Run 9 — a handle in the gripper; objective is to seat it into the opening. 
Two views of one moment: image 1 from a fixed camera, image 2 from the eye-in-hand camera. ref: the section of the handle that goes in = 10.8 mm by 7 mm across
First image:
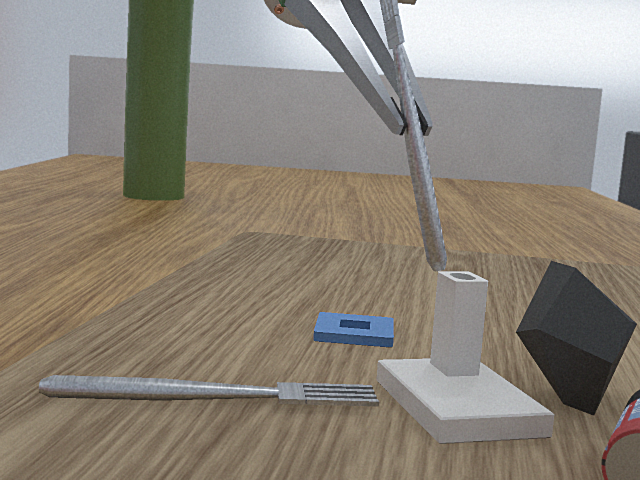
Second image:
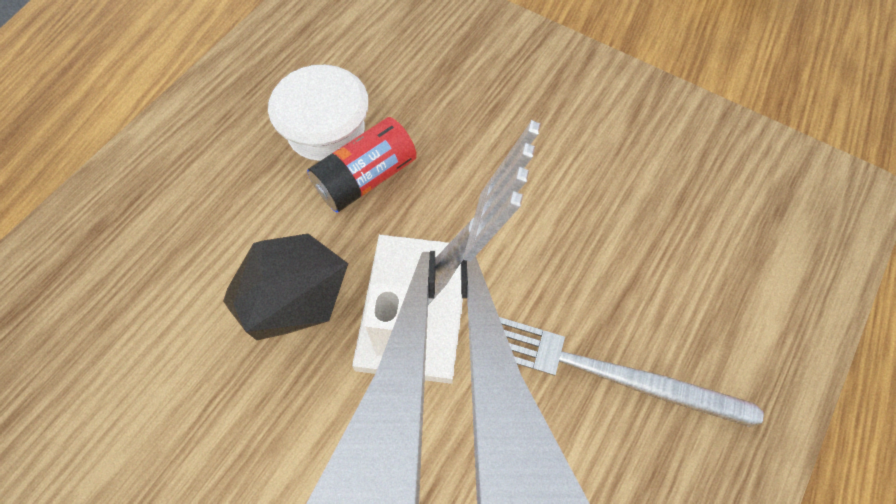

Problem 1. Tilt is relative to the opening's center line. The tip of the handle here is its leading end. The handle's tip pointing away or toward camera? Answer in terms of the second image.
away
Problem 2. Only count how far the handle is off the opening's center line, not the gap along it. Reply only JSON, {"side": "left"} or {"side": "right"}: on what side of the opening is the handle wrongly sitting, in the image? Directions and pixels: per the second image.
{"side": "right"}
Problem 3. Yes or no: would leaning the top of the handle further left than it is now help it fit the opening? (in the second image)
yes
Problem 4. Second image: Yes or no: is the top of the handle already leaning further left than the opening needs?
no
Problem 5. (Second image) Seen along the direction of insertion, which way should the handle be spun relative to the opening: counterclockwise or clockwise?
It should be spun counterclockwise.
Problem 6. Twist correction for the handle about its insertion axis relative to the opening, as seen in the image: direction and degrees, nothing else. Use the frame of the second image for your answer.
counterclockwise 6.8°
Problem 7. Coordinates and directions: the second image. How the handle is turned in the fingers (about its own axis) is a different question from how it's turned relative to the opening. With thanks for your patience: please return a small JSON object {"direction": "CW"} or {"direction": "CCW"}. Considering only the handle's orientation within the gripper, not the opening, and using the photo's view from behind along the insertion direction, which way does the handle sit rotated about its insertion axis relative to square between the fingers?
{"direction": "CW"}
